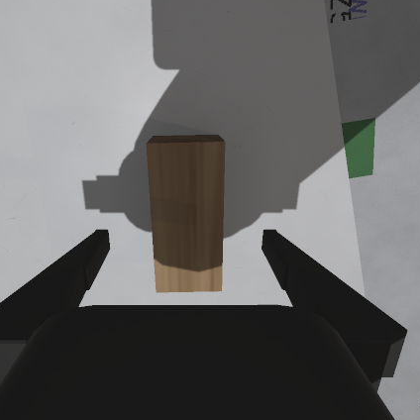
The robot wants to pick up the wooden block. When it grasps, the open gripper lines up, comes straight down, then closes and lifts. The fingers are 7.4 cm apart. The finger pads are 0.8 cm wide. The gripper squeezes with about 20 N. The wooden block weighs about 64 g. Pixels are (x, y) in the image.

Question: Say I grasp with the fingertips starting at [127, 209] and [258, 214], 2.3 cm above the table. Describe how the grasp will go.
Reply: It's held firmly, and lifts cleanly.
